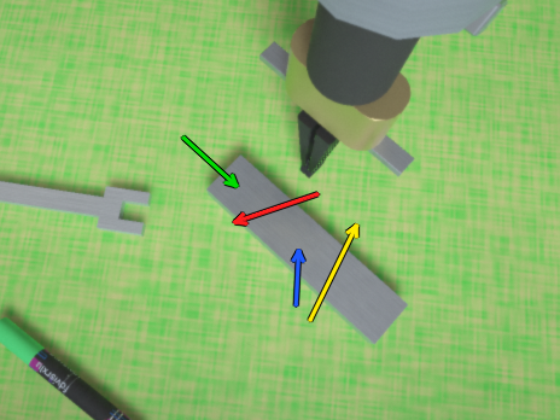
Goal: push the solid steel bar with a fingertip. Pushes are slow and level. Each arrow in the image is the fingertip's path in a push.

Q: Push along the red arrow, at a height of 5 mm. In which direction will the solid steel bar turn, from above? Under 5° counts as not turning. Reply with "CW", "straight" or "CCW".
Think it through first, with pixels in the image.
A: The push goes from (317, 194) to (235, 221).
In the image, it goes mostly left.
The center of mass is at (303, 247).
The push's line passes above the center of mass.
Pushing left, above the center of mass, turns it counterclockwise.
Answer: CCW
